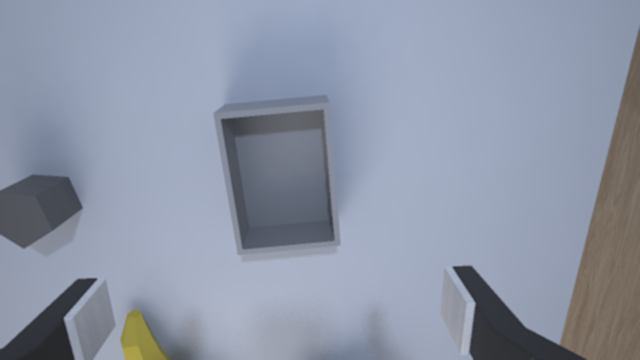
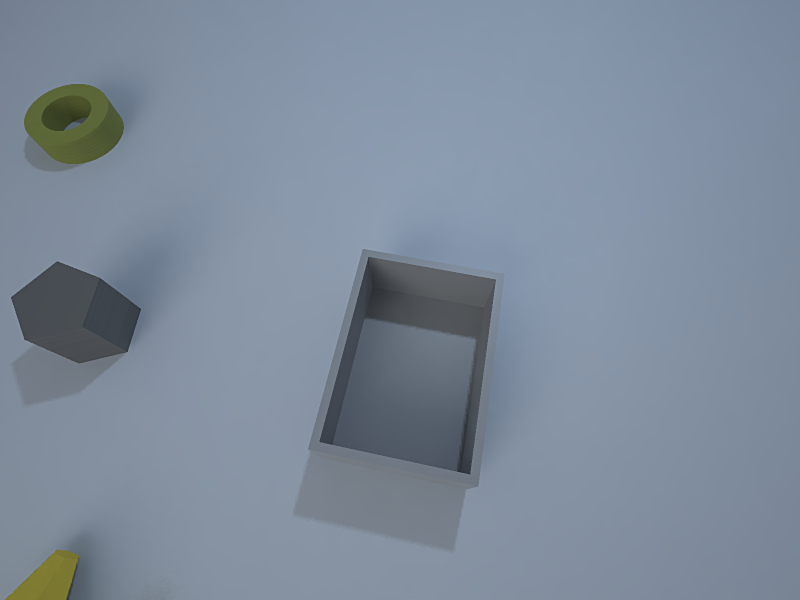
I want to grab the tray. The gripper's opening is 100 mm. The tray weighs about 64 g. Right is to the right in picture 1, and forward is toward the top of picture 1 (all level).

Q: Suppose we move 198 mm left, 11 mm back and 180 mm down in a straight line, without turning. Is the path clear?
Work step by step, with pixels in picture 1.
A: Path of the gripper's tip: (278, 295) to (17, 166)
Height above the table: 192 mm to 12 mm
Nothing is in the way.
Answer: Yes.
